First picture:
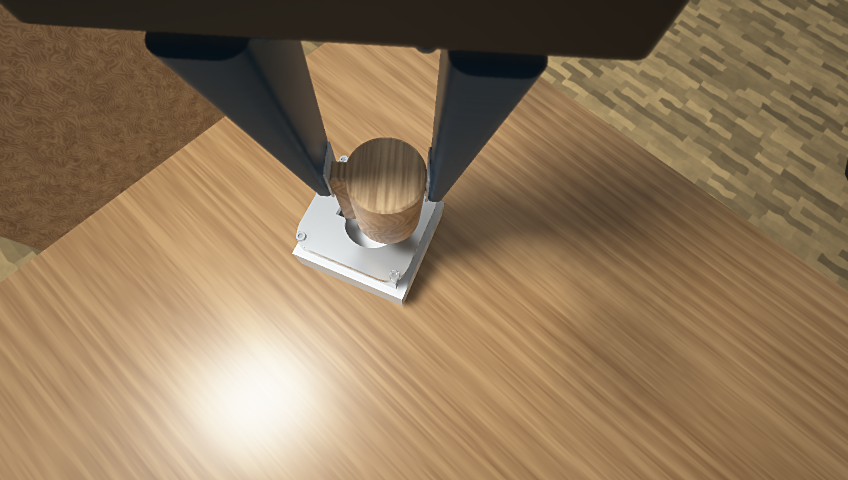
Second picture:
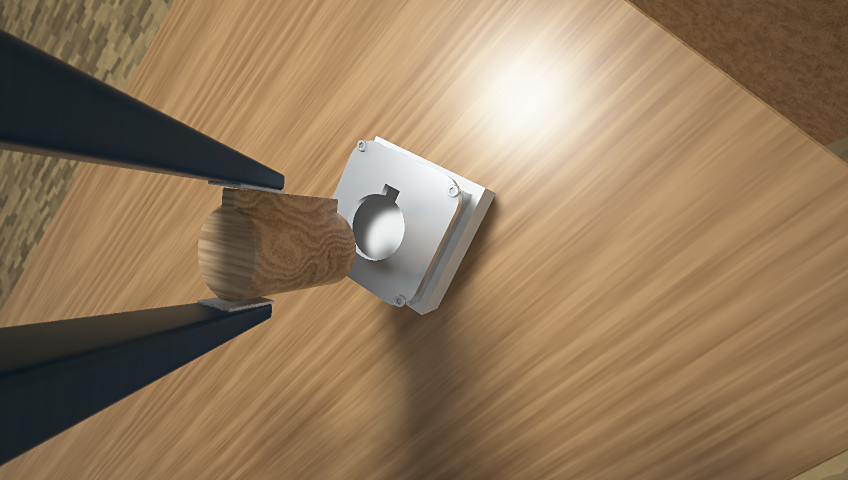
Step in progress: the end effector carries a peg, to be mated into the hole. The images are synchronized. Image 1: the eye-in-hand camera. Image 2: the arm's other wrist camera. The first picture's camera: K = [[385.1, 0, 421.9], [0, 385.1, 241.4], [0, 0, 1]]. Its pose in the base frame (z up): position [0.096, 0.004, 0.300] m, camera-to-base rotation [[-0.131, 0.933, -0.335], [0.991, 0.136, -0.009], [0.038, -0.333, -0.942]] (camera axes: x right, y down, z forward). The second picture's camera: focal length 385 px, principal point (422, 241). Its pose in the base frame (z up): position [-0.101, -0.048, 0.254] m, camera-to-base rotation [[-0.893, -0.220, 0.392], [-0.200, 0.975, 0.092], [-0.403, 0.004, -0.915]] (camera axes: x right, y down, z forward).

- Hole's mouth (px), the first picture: (372, 221)
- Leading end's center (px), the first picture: (388, 213)
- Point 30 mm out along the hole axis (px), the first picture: (368, 200)
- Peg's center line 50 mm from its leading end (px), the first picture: (386, 176)
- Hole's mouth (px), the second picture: (374, 227)
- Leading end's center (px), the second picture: (328, 247)
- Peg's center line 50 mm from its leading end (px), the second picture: (234, 252)
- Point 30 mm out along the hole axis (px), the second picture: (341, 225)
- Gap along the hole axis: 29 mm
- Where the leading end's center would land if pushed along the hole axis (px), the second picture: (361, 246)
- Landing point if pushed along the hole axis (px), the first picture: (390, 232)
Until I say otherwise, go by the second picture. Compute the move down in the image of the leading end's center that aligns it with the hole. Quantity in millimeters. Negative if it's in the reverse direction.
-11
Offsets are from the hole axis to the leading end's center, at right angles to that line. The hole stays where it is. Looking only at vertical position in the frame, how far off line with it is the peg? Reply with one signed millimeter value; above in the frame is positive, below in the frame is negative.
-11 mm
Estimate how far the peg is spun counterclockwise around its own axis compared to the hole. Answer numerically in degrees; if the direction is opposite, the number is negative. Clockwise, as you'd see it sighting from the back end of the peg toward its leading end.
20
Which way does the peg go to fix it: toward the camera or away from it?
Toward the camera, 8 mm.
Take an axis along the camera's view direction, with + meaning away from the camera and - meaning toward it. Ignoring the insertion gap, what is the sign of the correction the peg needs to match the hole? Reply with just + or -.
-
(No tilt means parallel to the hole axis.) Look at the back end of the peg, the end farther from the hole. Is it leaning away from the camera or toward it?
Away
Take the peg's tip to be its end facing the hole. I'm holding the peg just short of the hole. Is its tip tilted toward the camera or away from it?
Toward the camera.
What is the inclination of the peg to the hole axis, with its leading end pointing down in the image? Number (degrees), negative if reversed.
-1
